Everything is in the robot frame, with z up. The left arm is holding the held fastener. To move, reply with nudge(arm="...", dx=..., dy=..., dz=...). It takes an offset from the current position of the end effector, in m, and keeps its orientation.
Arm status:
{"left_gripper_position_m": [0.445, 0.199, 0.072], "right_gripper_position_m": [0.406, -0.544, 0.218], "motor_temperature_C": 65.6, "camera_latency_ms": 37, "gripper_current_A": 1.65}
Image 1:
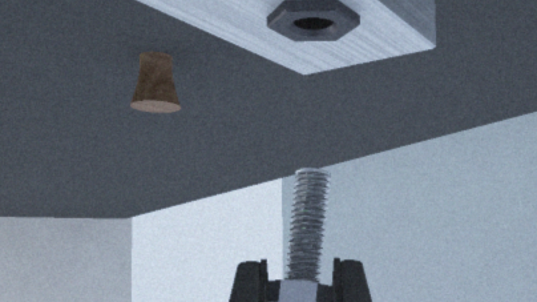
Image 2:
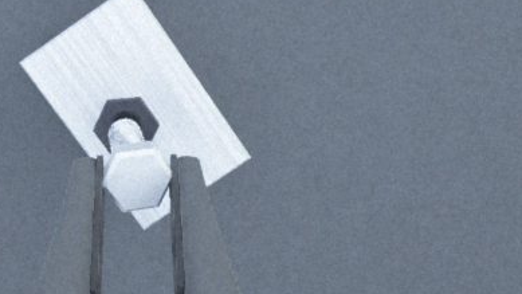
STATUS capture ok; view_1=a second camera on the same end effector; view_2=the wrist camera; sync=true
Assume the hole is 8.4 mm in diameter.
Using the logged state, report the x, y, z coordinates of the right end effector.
[0.406, -0.544, 0.218]
